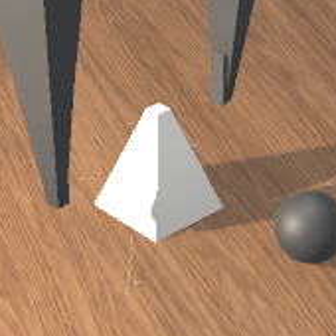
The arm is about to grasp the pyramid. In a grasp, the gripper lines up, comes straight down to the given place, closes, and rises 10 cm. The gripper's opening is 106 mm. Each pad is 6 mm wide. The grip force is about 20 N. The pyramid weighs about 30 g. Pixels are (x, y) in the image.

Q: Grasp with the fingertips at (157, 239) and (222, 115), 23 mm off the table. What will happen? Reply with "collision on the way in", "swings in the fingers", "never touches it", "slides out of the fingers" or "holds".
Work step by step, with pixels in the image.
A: Way in: clear.
The fingers overlap it by 7 mm from their tips.
They meet a corner or a slope.
That's too steep for friction to hold.
Answer: slides out of the fingers
